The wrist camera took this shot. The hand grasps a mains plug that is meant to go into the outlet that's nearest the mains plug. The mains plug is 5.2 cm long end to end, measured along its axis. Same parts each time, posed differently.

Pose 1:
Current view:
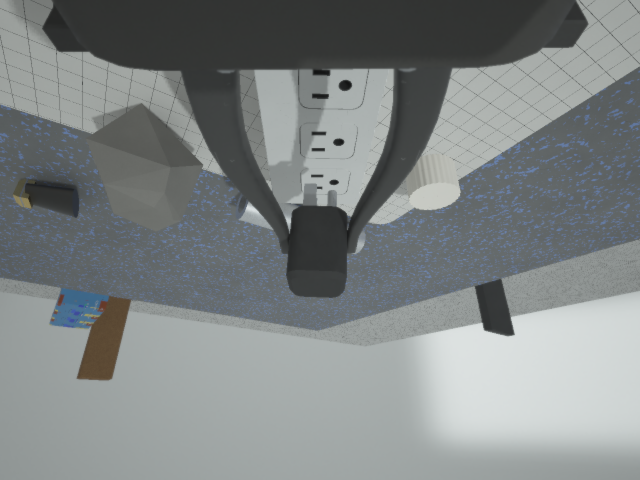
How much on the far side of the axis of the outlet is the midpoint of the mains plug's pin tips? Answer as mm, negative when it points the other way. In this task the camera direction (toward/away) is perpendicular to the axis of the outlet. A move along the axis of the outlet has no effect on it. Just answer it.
+4
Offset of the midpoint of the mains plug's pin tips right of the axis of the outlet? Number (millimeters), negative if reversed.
-4
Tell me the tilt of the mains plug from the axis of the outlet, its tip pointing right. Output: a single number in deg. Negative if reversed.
+2
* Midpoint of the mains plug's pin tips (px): (321, 191)
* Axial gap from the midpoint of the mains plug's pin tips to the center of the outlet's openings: 30 mm

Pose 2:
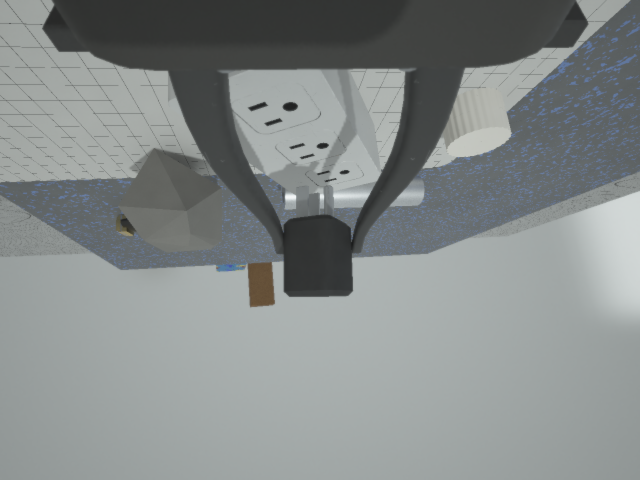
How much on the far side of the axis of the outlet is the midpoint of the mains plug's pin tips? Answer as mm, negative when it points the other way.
+2
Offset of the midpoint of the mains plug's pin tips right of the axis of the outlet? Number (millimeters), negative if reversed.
+1
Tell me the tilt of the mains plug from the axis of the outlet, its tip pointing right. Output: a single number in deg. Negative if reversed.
+5
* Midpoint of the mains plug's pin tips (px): (317, 188)
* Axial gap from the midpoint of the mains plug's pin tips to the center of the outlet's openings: 20 mm

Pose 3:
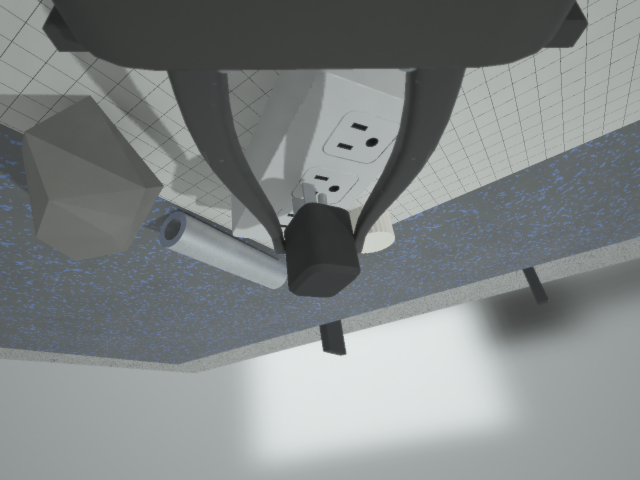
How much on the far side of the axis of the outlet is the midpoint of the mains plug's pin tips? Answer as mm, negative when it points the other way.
-4
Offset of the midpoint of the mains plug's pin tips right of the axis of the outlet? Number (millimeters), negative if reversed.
-7
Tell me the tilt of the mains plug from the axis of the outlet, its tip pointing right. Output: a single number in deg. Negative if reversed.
+1
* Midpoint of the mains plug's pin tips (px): (311, 193)
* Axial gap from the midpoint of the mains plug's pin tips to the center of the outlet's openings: 5 mm

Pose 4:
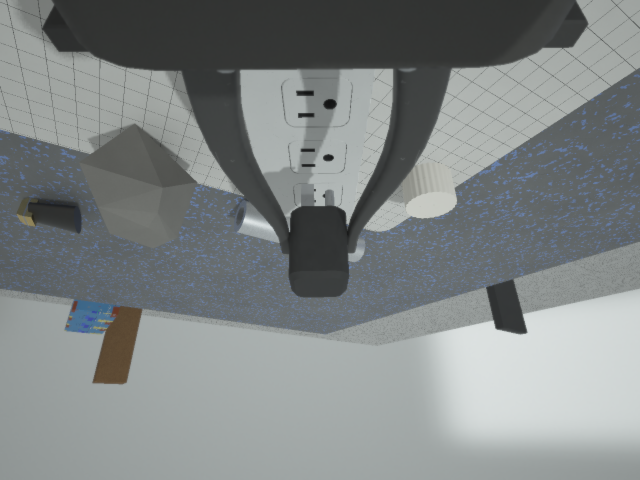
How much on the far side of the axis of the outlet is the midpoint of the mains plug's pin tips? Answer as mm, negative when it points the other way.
0
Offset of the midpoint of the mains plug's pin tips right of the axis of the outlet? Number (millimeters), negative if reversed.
0
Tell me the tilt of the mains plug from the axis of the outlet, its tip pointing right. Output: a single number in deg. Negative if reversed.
0
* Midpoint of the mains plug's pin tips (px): (318, 191)
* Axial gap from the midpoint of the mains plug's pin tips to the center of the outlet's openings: 22 mm

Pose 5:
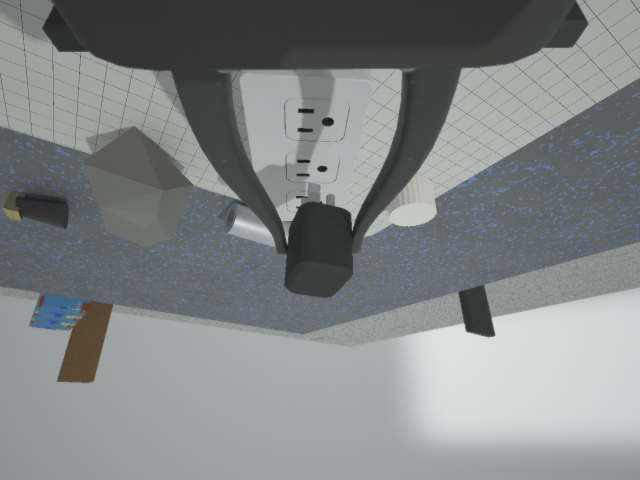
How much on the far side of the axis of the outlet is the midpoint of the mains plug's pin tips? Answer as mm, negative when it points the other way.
-11
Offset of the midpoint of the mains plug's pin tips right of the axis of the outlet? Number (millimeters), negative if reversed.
+4
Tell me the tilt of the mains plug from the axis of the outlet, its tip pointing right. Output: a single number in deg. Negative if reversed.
+2
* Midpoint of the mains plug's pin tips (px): (320, 193)
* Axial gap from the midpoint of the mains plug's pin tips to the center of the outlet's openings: 25 mm

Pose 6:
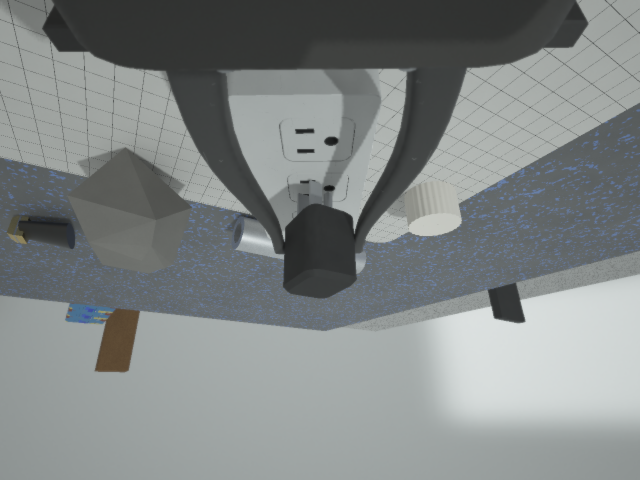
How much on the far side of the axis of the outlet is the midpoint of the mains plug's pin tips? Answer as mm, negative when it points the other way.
0
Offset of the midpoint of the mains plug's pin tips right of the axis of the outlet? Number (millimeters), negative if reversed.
0
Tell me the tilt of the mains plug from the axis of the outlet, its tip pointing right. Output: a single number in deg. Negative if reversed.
0
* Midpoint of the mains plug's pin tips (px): (318, 191)
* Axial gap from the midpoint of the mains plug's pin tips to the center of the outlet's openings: 2 mm

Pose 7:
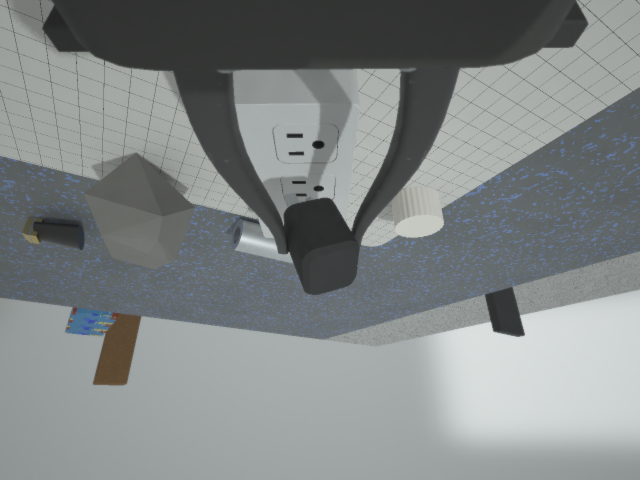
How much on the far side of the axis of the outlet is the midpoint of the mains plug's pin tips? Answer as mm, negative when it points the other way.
-8
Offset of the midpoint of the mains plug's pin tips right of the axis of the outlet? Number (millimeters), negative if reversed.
-5
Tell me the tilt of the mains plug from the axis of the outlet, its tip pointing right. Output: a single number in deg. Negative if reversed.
-18
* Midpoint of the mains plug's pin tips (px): (298, 201)
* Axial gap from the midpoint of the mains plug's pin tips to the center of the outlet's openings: 14 mm

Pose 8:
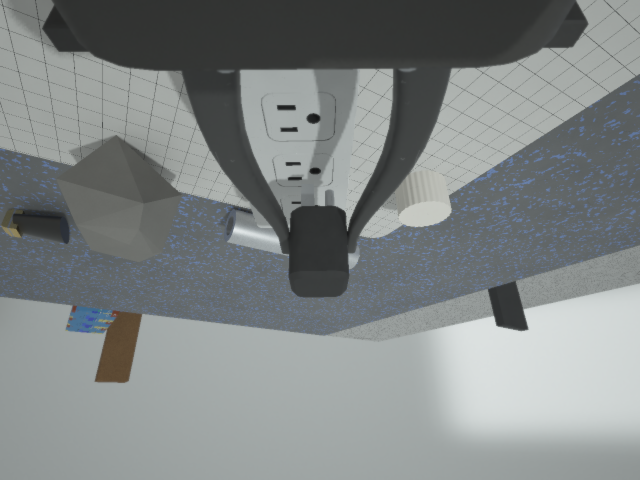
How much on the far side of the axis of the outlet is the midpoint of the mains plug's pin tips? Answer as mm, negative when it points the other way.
+3
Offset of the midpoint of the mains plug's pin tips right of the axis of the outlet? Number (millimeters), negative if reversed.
+7
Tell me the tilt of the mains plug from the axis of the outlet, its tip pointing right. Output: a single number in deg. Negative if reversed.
0
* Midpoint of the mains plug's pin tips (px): (318, 191)
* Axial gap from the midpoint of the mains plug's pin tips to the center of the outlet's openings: 11 mm
